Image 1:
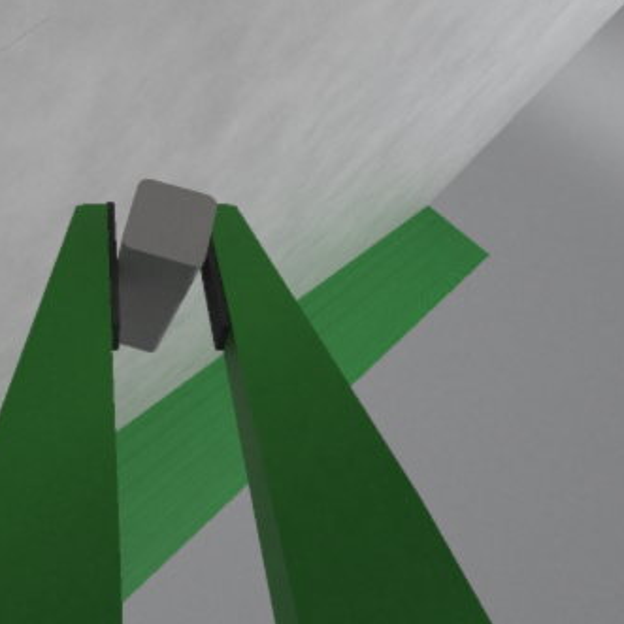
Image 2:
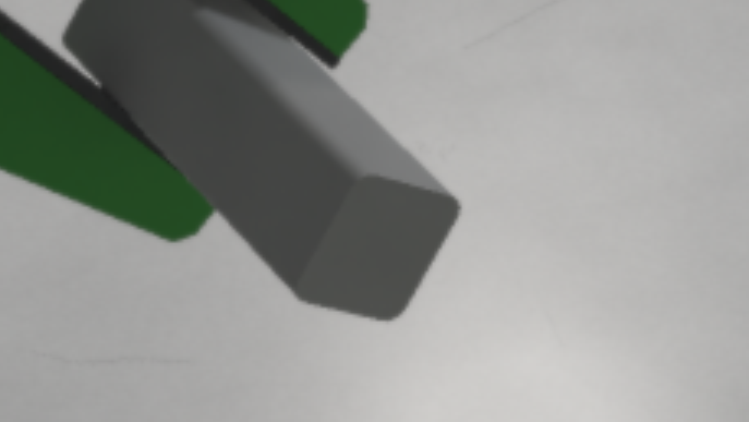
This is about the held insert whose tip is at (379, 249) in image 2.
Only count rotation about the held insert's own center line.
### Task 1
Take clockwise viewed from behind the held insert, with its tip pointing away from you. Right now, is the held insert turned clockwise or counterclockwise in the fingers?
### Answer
Clockwise
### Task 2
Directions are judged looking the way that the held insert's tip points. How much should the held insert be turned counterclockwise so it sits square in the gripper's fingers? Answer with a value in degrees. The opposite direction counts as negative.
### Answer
16
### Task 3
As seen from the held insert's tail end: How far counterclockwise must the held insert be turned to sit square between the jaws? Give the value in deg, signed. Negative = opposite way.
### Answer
16
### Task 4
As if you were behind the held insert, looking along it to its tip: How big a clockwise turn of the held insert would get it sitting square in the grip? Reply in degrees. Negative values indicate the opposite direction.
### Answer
-16
